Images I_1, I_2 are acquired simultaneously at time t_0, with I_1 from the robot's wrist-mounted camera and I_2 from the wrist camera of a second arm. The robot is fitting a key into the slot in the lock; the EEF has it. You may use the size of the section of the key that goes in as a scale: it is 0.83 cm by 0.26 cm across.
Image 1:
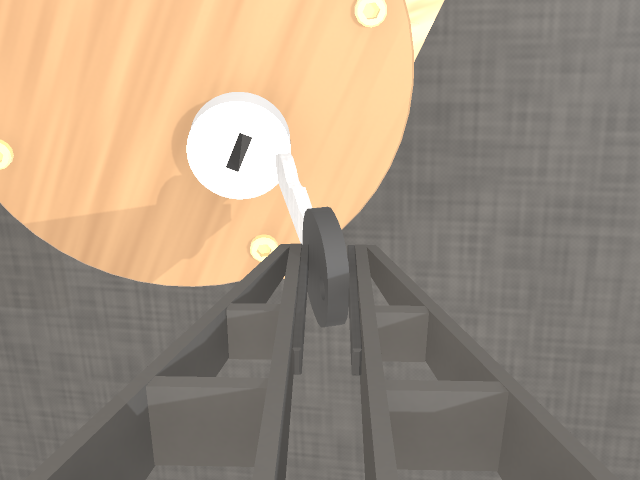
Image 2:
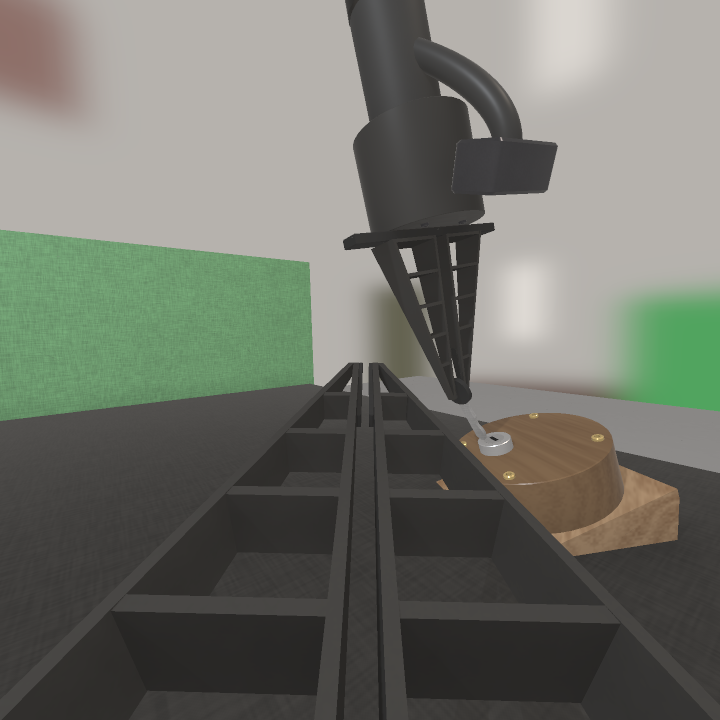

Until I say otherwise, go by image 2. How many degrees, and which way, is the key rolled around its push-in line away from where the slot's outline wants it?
23.1° counterclockwise.

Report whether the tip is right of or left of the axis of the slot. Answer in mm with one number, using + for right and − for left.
-6.4

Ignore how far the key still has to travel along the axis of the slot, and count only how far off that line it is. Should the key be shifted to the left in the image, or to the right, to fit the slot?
It should be shifted to the right.

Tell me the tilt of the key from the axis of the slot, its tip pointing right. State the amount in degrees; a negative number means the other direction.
11.9

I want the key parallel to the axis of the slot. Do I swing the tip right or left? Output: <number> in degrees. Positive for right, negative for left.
-11.9

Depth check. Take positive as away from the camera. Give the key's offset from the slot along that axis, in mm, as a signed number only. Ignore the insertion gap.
-6.9

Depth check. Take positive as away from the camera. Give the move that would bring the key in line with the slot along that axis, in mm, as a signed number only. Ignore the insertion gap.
+6.9
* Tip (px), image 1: (281, 159)
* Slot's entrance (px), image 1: (238, 152)
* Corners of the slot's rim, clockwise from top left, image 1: (239, 132), (252, 137), (238, 171), (225, 167)
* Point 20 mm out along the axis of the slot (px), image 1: (234, 187)
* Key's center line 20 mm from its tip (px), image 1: (300, 207)
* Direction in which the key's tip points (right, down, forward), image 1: [-0.22, -0.55, 0.80]
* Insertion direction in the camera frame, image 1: [-0.06, -0.46, 0.89]
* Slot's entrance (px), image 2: (493, 438)
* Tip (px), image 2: (484, 438)
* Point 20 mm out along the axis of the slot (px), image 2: (486, 413)
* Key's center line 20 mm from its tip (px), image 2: (471, 415)
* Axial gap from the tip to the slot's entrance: 4.5 mm
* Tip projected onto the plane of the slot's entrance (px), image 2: (485, 444)
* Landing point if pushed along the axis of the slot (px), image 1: (281, 152)
